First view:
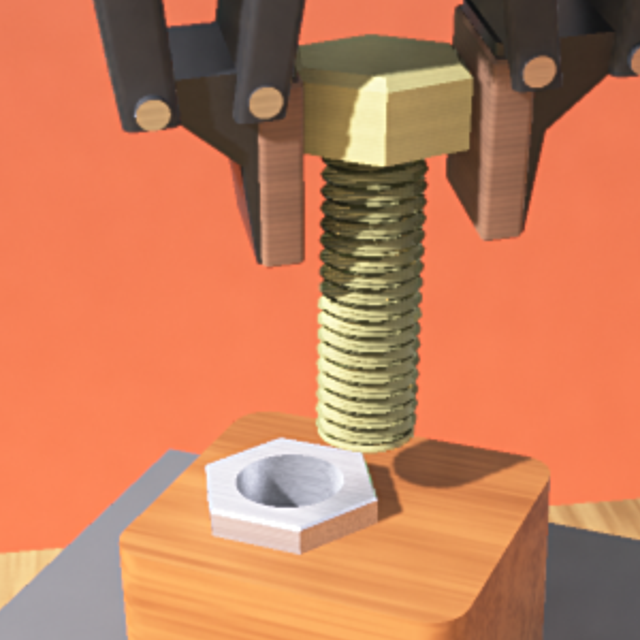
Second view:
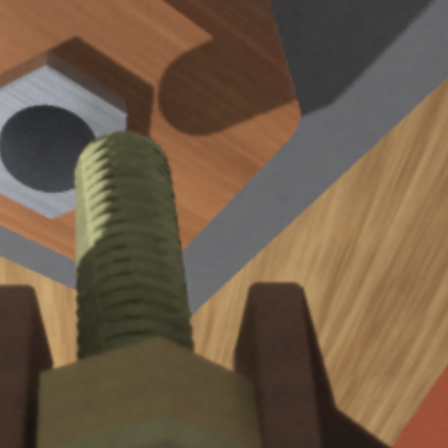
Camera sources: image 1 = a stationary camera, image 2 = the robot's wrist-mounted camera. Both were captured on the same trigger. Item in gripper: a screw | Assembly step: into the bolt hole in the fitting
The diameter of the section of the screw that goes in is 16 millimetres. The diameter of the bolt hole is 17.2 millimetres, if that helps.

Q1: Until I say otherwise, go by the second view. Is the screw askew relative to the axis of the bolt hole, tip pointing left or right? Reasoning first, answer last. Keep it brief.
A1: Tip at [123, 171]
50 mm back along its center line: [141, 424]
If it were straight, that would be at [125, 425]
The difference has a component of 15.7 px right
At about 8.17 px/mm, that's 15.7 / 8.17 = 1.9 mm
Its back end leans asin(1.9 / 50) = 2° that way, so its tip points left
Answer: left
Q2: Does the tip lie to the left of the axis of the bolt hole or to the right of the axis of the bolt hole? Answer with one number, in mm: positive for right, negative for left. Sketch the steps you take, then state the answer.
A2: Tip at [123, 171], bolt hole at [48, 151]
Gap along the axis ≈ 6.8 mm
Pushed straight in, it lands at [122, 146]
Its miss has a component of 73.6 px right
Scale that way ≈ 5.86 px/mm
Offset = 73.6 / 5.86 = 12.6 mm
Answer: +12.6
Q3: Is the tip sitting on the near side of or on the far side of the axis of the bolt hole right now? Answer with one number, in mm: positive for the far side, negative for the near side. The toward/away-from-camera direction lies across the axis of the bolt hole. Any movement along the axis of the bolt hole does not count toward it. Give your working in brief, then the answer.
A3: The second view: tip at [123, 171], bolt hole at [48, 151]
The first view: tip at [366, 431], bolt hole at [289, 480]
Let g be the gap along the axis, d the offset away from the second view's camera, and s the offset to the right in the second view
s ≈ 12.5 mm
In the second view it looks 1.3 mm out along the axis: 0.57 g + 0.82 d - 0.07 s = 1.3
In the first view it looks 7.3 mm out along the axis: 0.87 g - 0.49 d + 0.03 s = 7.3
Solving: g = 6.8 mm, d = -2.1 mm
Answer: -2.1
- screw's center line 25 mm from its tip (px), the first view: [370, 284]
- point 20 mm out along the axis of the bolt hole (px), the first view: [285, 366]
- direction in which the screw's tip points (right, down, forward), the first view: [0.02, 0.90, 0.45]
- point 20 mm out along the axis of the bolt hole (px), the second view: [41, 229]
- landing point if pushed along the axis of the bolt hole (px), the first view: [366, 469]
